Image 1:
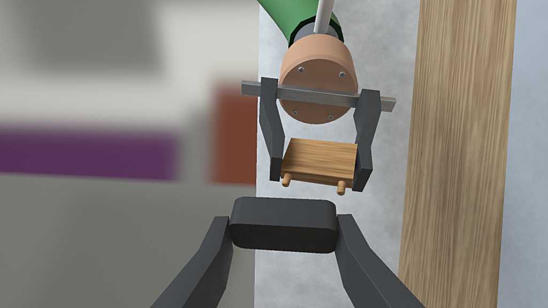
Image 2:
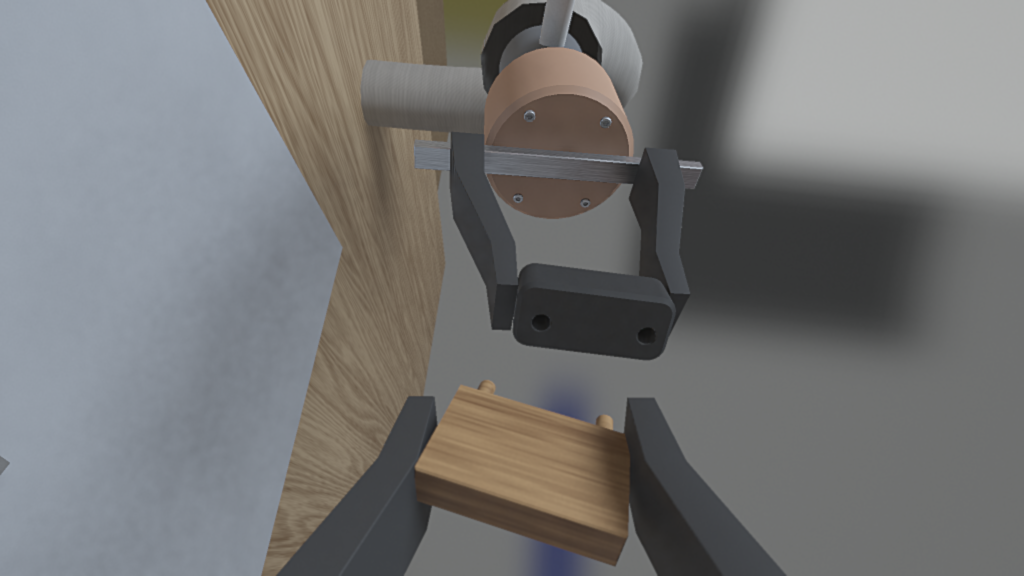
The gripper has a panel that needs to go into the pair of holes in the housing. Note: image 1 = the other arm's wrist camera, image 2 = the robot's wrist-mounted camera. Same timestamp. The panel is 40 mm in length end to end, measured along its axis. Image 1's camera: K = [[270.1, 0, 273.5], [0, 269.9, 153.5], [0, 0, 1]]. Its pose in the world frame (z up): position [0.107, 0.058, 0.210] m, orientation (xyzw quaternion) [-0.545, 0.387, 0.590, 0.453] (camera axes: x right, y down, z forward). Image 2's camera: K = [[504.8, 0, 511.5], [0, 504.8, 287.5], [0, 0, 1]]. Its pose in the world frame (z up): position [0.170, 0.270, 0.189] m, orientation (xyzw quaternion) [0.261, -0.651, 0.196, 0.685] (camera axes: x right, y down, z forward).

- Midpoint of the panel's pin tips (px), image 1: (311, 189)
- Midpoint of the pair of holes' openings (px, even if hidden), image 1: (283, 212)
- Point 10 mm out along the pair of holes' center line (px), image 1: (285, 196)
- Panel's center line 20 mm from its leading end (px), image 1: (318, 165)
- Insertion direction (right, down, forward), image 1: [-0.10, 0.69, -0.72]
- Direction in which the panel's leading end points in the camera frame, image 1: [-0.29, 0.68, -0.67]
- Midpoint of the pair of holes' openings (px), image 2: (594, 329)
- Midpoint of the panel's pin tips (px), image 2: (545, 402)
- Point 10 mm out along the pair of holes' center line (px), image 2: (598, 346)
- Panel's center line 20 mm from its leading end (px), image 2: (532, 451)
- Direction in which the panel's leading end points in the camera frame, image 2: [0.22, -0.39, 0.89]
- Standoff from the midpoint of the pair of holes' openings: 25 mm
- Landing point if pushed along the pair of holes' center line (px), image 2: (543, 354)
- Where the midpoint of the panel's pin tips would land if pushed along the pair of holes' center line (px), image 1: (311, 225)

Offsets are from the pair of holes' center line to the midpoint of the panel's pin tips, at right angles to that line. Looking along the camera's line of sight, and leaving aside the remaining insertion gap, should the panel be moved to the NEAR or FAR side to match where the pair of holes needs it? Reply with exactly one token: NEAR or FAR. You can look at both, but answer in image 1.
NEAR

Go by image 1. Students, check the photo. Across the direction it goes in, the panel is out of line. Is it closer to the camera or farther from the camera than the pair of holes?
Farther

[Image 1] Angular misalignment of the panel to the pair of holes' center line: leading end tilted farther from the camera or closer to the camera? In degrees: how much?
1° farther

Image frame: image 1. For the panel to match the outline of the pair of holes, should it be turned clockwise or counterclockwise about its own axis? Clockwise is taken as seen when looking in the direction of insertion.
Counterclockwise

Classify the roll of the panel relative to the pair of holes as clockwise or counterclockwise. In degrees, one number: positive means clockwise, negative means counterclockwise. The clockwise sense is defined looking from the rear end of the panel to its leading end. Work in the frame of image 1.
3

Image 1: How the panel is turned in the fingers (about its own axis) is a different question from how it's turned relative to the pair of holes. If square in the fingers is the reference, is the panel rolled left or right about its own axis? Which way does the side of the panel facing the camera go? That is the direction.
Left

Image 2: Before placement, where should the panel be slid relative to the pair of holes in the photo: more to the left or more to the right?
It should be slid more to the right.

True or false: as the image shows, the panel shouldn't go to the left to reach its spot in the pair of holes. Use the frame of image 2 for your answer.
True
